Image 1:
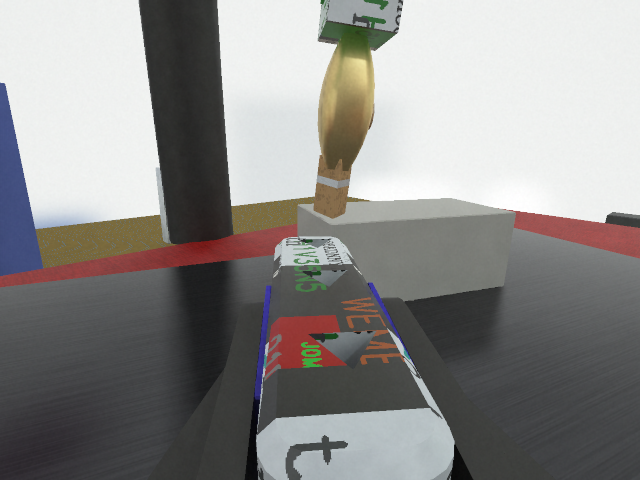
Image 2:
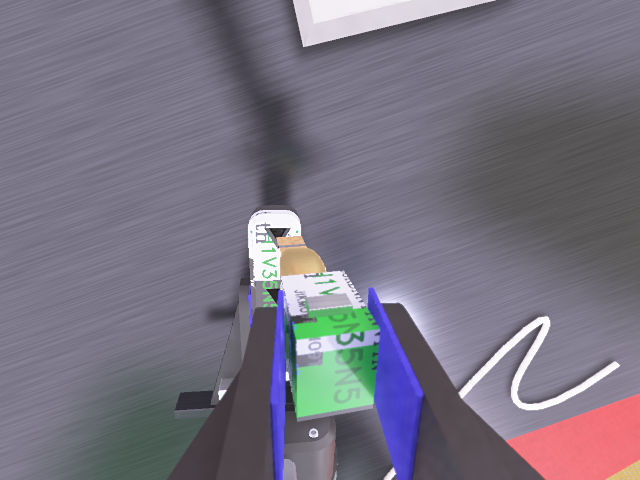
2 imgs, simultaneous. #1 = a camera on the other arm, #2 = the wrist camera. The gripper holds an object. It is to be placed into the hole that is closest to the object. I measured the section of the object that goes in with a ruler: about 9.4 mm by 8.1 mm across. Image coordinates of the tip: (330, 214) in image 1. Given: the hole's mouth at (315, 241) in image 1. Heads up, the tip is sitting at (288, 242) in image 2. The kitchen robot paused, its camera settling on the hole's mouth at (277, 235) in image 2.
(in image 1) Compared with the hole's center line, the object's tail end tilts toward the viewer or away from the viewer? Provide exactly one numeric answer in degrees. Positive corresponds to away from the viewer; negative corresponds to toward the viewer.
-1

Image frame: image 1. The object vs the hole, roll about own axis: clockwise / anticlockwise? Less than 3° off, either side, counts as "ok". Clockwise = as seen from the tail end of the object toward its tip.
ok

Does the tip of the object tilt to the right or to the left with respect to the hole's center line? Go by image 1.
left

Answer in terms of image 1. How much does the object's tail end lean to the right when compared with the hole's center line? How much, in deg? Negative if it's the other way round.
7

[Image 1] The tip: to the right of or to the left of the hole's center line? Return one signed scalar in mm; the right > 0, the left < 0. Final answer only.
4

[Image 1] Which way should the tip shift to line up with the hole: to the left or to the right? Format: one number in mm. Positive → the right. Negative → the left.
-4
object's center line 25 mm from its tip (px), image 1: (342, 121)
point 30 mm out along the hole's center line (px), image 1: (316, 133)
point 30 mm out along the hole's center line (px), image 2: (277, 266)
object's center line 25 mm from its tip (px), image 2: (299, 273)
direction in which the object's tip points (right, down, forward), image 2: [-0.22, -0.37, 0.90]
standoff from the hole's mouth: 8 mm
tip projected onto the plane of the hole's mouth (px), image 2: (288, 235)
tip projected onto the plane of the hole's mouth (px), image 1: (330, 241)
